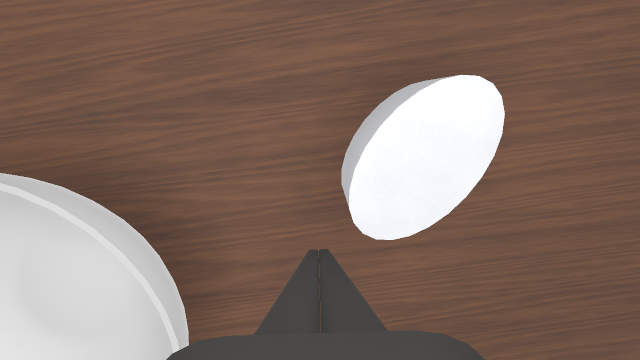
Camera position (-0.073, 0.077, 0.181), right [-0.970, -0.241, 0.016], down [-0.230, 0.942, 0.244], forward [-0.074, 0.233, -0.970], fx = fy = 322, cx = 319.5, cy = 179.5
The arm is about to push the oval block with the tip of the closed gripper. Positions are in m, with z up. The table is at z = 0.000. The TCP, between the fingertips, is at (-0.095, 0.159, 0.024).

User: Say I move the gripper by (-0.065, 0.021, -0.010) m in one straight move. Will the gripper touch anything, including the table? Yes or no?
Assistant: No

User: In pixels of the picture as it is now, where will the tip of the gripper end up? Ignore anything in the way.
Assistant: (416, 305)

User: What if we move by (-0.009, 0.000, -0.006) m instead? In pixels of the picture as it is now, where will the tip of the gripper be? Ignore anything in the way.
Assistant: (334, 259)

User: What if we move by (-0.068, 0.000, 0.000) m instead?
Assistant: (437, 286)

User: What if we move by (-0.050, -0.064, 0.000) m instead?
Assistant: (446, 169)

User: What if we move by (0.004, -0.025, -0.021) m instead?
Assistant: (321, 202)

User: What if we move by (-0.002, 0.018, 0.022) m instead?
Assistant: (314, 315)
